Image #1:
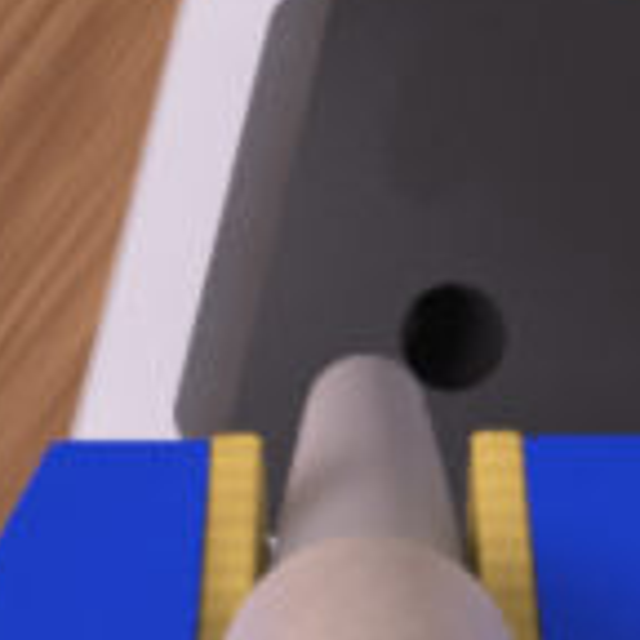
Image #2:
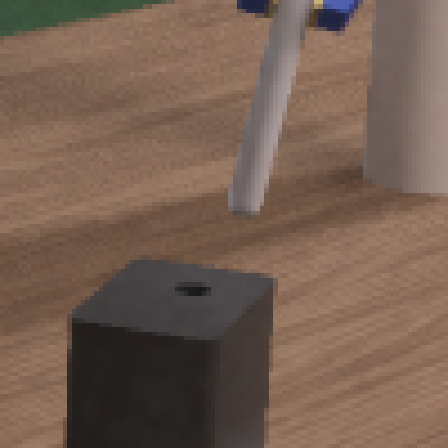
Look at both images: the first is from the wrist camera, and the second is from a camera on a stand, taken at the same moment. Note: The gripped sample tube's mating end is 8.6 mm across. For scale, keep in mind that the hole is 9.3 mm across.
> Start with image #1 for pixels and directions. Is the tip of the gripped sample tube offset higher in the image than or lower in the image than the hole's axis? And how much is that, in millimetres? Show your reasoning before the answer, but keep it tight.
Tip at (366, 406), hole at (453, 337)
Gap along the axis ≈ 18.9 mm
Pushed straight in, it lands at (325, 383)
Its miss has a component of 44.7 px toward the bottom of the picture
Scale that way ≈ 11.83 px/mm
Offset = 44.7 / 11.83 = 3.8 mm
Answer: Lower, 3.8 mm

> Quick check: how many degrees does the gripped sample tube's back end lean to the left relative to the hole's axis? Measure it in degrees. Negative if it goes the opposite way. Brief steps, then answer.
Tip at (366, 406)
50 mm back along its center line: (367, 562)
If it were straight, that would be at (567, 520)
The difference has a component of 195.0 px to the left
At about 21.73 px/mm, that's 195.0 / 21.73 = 9.0 mm
Its back end leans asin(9.0 / 50) = 10° that way, so its tip points to the right
Answer: 10

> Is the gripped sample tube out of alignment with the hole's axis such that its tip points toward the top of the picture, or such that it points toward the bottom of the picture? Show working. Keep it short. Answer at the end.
Tip at (366, 406)
50 mm back along its center line: (367, 562)
If it were straight, that would be at (567, 520)
The difference has a component of 38.6 px toward the bottom of the picture
At about 22.65 px/mm, that's 38.6 / 22.65 = 1.7 mm
Its back end leans asin(1.7 / 50) = 2° that way, so its tip points toward the top of the picture
Answer: Up

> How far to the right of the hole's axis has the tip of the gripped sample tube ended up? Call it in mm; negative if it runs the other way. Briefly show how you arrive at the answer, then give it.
Tip at (366, 406), hole at (453, 337)
Gap along the axis ≈ 18.9 mm
Pushed straight in, it lands at (325, 383)
Its miss has a component of 127.7 px to the left
Scale that way ≈ 11.52 px/mm
Offset = 127.7 / 11.52 = 11.1 mm
Answer: -11.1

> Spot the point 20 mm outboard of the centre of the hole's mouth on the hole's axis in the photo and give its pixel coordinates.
(515, 354)

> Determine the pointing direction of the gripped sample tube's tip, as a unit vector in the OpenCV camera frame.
[0.00, 0.03, 1.00]

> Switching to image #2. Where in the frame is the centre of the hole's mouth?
(191, 289)

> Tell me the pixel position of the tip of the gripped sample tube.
(241, 216)

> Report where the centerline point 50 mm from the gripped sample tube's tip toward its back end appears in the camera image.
(288, 25)

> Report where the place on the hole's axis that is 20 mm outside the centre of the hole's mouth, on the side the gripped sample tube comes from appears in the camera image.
(195, 213)

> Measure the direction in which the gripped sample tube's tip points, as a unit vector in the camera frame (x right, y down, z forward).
[-0.19, 0.94, 0.29]

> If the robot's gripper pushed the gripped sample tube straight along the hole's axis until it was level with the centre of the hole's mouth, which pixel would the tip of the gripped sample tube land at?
(237, 287)
